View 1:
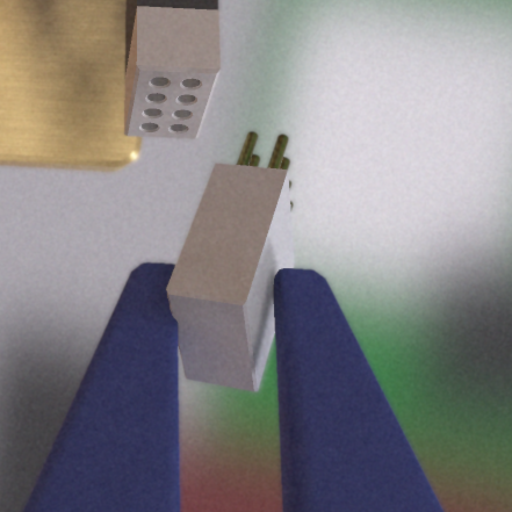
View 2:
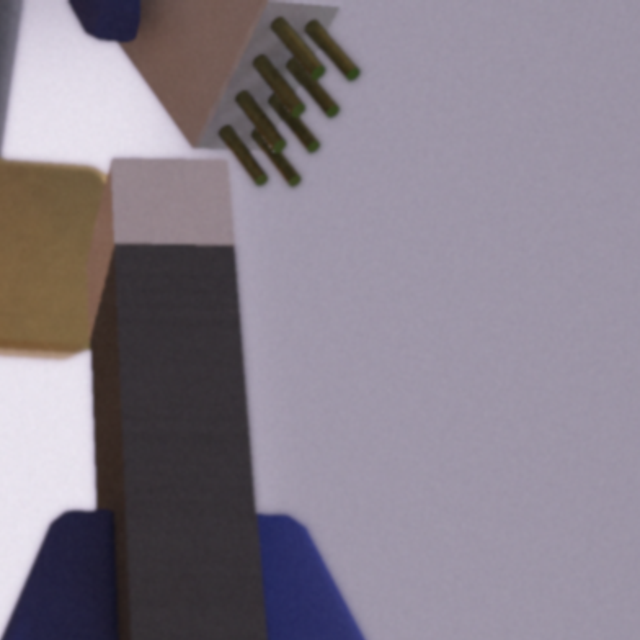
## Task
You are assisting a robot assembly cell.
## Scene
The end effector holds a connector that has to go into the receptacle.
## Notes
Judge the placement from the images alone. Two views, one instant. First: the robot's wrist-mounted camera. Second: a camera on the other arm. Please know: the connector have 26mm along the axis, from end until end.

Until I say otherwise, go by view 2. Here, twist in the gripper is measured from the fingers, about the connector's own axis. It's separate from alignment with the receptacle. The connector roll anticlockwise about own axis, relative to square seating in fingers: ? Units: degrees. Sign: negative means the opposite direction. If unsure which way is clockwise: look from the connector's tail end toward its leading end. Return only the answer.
15.3
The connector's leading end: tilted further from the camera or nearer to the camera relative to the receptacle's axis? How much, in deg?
nearer, 11.3°
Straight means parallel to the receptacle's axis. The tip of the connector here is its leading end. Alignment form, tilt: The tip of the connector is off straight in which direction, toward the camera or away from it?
The tip is off straight by 11.3° toward the camera.
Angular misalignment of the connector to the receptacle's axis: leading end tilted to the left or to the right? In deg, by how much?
right, 22.8°
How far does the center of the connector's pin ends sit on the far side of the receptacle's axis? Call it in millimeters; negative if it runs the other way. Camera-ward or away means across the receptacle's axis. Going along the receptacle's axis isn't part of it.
-0.4
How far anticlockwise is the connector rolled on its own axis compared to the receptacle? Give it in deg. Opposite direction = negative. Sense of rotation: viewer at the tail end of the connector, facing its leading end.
18.2
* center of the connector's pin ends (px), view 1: [270, 170]
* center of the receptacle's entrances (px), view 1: [169, 106]
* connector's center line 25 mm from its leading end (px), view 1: [215, 337]
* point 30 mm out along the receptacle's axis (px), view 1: [171, 359]
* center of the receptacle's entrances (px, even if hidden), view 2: [152, 211]
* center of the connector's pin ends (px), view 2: [306, 129]
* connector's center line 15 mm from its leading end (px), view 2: [225, 27]
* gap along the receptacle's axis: 5.8 mm
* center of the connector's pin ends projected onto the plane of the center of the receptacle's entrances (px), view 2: [313, 189]
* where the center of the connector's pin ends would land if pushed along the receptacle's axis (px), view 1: [268, 126]
